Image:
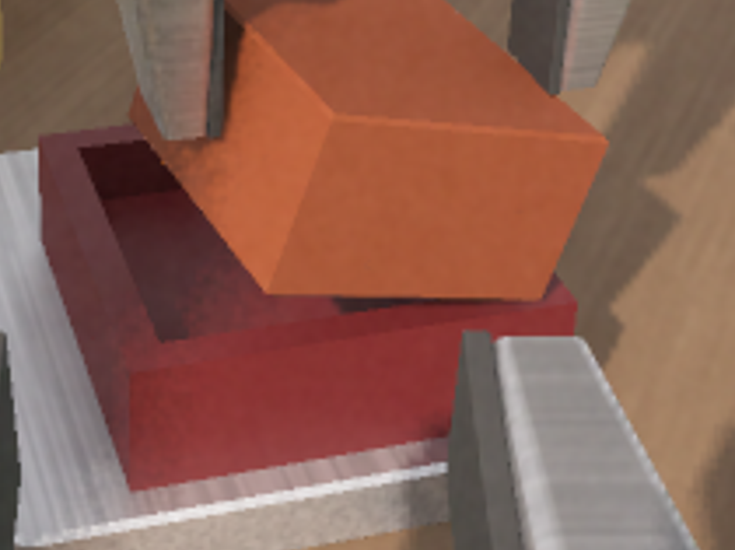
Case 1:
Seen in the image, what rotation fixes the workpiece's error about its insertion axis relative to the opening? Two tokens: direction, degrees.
clockwise 10

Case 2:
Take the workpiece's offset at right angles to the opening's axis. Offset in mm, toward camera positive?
12.5 mm

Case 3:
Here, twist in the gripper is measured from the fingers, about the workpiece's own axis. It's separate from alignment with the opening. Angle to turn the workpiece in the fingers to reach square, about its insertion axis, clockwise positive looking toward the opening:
+10°

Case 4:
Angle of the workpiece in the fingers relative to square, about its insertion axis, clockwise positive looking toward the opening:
-10°

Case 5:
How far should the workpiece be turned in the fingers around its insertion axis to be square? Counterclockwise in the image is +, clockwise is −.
-10°

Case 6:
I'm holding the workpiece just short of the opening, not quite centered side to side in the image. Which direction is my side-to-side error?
Rightward.

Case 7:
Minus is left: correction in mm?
-5.5 mm

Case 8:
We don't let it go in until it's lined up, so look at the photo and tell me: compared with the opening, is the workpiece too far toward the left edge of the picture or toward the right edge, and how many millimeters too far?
Toward the right edge, 5.5 mm

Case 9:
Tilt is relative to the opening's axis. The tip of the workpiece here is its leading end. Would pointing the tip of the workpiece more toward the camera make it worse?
Yes

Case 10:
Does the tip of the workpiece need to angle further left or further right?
Further right

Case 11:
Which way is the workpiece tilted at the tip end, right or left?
Left
